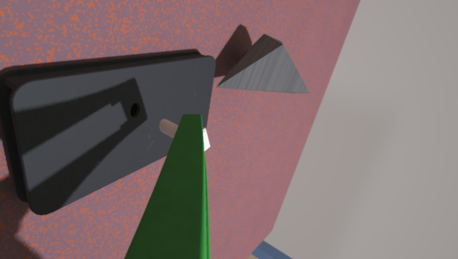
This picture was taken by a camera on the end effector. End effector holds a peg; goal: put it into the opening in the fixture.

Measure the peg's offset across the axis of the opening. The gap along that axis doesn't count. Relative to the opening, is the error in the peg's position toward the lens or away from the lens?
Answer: Away from the lens
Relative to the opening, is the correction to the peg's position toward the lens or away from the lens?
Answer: Toward the lens
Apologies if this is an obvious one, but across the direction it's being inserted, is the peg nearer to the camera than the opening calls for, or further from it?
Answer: further
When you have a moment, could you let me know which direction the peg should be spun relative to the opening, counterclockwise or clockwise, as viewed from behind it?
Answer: Clockwise
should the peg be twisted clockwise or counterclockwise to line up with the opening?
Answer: clockwise
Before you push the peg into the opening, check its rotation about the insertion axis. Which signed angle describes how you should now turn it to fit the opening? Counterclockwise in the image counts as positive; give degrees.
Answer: -21°
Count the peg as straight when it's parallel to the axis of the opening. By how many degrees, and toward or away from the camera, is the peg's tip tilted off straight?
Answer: 10 degrees, away from the camera.
